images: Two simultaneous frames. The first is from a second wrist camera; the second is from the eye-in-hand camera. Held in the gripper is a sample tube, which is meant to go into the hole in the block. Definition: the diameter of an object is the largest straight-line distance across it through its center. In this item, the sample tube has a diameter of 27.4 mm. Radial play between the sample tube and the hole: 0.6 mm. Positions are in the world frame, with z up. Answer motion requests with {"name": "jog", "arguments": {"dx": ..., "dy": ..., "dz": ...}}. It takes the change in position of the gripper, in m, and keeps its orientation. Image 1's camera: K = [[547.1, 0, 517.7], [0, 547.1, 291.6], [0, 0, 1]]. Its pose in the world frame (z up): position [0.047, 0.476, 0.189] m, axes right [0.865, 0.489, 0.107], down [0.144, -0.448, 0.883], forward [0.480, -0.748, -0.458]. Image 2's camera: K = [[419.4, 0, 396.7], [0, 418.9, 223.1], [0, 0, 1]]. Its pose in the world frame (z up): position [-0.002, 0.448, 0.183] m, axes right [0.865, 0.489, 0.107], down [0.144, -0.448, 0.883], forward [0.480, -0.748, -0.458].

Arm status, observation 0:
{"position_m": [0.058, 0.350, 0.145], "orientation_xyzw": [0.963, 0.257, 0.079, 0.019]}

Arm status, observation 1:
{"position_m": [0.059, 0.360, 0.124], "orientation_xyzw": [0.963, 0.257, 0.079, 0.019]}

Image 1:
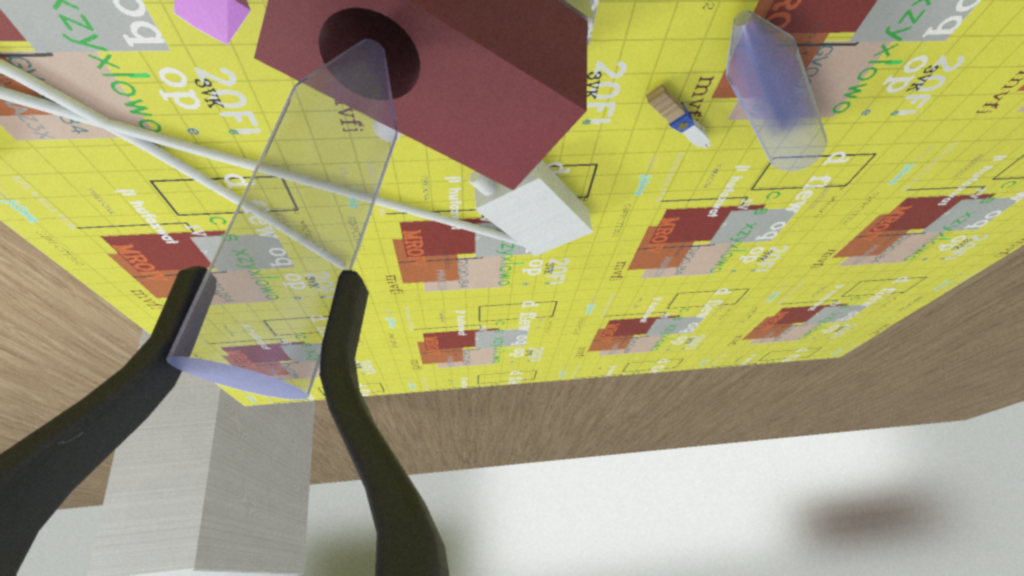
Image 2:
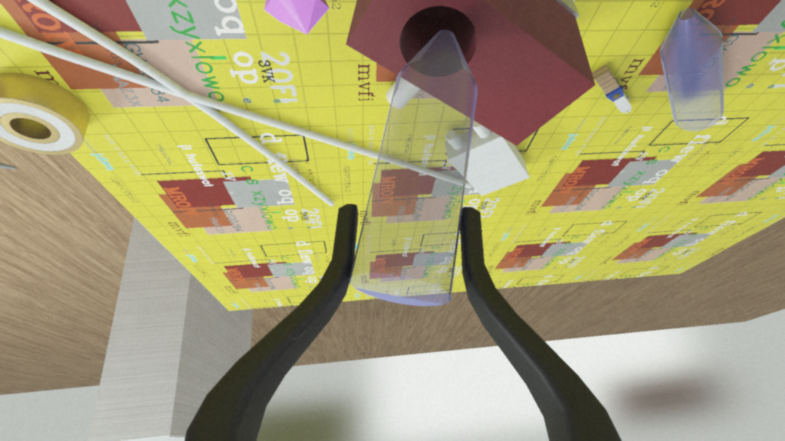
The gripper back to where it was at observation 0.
{"name": "jog", "arguments": {"dx": -0.001, "dy": -0.010, "dz": 0.021}}
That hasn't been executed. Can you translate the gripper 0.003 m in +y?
{"name": "jog", "arguments": {"dx": 0.000, "dy": 0.003, "dz": 0.000}}
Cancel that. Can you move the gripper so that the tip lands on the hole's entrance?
{"name": "jog", "arguments": {"dx": 0.001, "dy": -0.005, "dz": -0.003}}
